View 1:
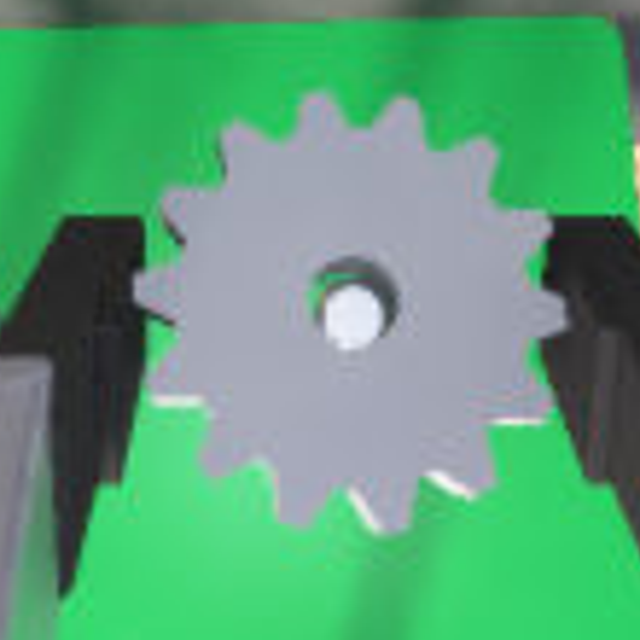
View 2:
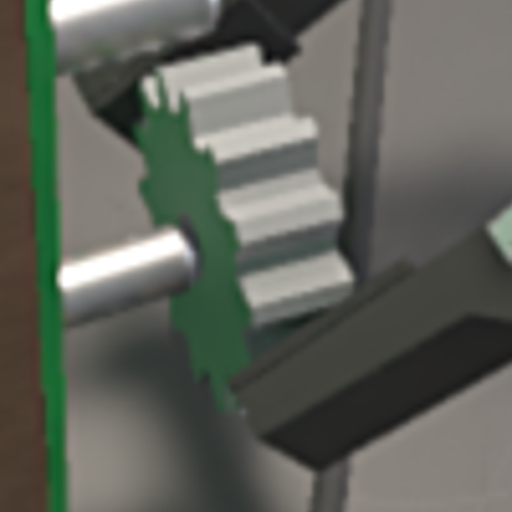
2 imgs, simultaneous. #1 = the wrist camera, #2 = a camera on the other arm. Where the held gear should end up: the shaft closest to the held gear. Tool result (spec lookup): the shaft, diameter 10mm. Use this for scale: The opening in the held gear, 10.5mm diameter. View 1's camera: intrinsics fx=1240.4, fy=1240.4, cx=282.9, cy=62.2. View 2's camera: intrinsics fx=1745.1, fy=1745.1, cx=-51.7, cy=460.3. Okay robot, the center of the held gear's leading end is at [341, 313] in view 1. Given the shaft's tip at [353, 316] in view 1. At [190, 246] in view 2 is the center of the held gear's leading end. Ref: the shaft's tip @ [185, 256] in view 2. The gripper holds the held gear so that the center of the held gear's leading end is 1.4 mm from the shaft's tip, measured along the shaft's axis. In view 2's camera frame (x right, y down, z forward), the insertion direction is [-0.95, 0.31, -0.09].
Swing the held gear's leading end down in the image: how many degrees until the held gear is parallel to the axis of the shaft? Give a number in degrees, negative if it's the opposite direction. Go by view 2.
3
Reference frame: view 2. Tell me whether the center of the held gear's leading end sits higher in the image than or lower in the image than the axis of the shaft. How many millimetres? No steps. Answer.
higher, 1.2 mm
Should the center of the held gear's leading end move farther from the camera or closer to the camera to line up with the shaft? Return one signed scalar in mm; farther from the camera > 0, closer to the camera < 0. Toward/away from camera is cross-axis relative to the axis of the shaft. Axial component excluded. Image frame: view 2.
-1.1
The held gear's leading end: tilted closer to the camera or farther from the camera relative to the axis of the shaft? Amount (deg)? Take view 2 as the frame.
0 degrees
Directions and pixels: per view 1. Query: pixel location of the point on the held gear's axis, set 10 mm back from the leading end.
[349, 305]
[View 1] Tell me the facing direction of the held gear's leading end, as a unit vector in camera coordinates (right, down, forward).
[-0.05, 0.30, 0.95]
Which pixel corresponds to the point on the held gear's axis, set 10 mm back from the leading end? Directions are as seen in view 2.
[256, 229]
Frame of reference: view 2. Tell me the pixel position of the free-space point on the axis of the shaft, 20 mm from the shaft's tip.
[314, 215]
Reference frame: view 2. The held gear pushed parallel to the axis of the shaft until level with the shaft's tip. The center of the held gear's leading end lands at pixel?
[181, 249]
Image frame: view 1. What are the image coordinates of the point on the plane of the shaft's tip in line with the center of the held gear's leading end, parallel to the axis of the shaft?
[340, 314]
